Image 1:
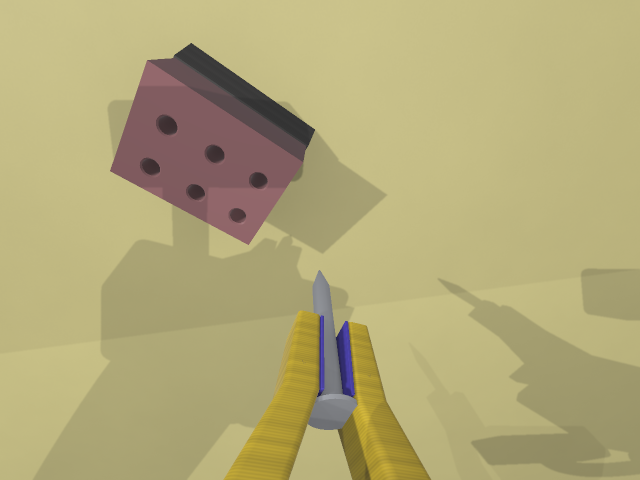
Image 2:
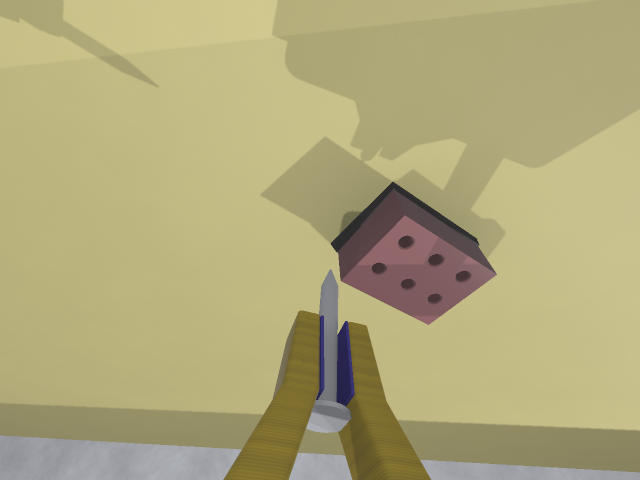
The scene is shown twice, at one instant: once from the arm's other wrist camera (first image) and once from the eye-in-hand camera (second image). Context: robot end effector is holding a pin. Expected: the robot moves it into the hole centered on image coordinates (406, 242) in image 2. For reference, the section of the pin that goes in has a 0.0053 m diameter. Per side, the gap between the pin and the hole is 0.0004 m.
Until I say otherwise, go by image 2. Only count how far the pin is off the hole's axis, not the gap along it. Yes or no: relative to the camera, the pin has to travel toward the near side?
No
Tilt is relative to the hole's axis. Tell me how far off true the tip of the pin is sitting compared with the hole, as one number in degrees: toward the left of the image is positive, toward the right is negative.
-3°
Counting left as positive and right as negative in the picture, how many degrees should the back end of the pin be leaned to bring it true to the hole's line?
-3°
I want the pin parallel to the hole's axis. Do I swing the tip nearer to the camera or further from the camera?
nearer
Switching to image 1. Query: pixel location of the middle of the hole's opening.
(237, 216)
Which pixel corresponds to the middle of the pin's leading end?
(319, 271)
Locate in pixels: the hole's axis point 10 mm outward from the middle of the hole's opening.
(231, 229)
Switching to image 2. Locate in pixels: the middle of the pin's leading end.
(330, 270)
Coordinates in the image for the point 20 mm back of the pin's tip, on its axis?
(328, 317)
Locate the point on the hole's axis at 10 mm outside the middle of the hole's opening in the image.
(412, 258)
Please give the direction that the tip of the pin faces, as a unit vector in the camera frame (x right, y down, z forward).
[0.06, -0.58, 0.81]
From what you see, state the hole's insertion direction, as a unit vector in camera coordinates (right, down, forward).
[-0.01, -0.60, 0.80]
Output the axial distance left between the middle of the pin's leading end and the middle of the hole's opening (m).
0.0246
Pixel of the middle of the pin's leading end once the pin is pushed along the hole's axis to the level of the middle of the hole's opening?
(328, 228)
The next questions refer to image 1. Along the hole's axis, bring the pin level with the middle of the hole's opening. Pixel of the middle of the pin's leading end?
(320, 233)
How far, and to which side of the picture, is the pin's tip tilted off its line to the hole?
4° to the left
